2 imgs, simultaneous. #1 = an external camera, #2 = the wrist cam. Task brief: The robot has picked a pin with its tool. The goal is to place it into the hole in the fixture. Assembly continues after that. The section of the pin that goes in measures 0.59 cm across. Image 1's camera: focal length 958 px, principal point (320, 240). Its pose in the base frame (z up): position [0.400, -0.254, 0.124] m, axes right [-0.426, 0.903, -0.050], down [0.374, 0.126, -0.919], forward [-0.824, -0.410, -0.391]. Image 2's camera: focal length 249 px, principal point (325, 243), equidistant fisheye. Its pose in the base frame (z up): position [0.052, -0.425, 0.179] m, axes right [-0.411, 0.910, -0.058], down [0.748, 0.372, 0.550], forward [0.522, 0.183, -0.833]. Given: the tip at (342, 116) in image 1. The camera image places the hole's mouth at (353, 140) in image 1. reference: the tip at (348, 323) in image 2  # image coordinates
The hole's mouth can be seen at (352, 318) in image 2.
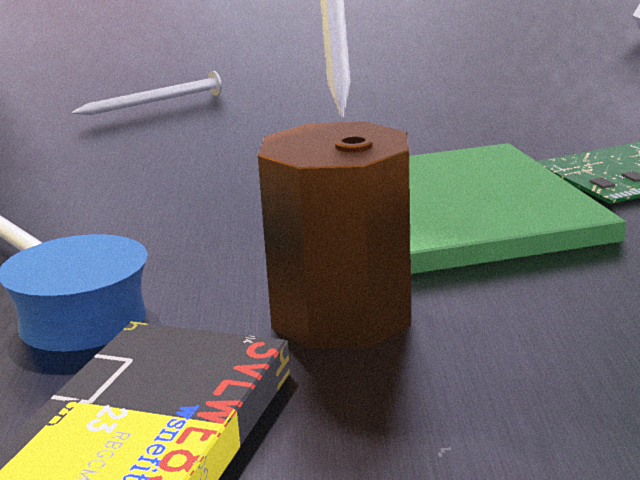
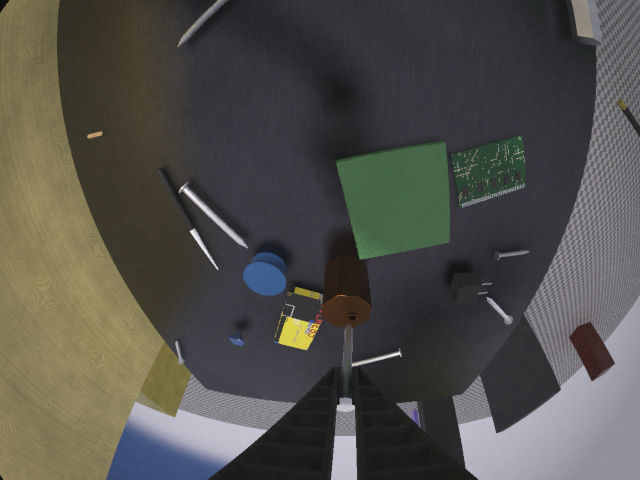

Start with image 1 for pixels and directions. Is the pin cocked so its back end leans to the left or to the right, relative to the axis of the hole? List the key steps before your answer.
Tip at (342, 116)
20 mm back along its center line: (335, 36)
If it were straight, that would be at (338, 37)
The difference has a component of 3.8 px to the left
At about 4.04 px/mm, that's 3.8 / 4.04 = 0.9 mm
Its back end leans asin(0.9 / 20) = 3° that way, so its tip points to the right
=> Left

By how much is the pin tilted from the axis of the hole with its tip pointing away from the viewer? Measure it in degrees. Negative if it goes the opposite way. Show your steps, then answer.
If it were straight, the pin would be seen about 74° from end-on
It's seen about 92° from end-on
Its back end leans 92 - 74 = 18° away from the viewer, so its tip points toward the viewer
=> -18

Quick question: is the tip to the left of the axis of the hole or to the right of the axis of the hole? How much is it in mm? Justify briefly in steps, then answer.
Tip at (342, 116), hole at (353, 140)
Gap along the axis ≈ 6.1 mm
Pushed straight in, it lands at (343, 139)
Its miss has a component of 10.5 px to the left
Scale that way ≈ 3.93 px/mm
Offset = 10.5 / 3.93 = 2.7 mm
=> Left, 2.7 mm
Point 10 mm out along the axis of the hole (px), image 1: (352, 101)
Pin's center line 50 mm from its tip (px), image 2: (346, 368)
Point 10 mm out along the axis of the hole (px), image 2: (352, 327)
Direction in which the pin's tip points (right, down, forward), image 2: [0.10, -0.27, 0.96]
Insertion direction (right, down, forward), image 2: [0.06, -0.55, 0.83]
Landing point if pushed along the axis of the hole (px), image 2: (348, 317)

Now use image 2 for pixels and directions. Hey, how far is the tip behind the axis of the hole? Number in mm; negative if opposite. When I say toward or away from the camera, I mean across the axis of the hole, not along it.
-0.9
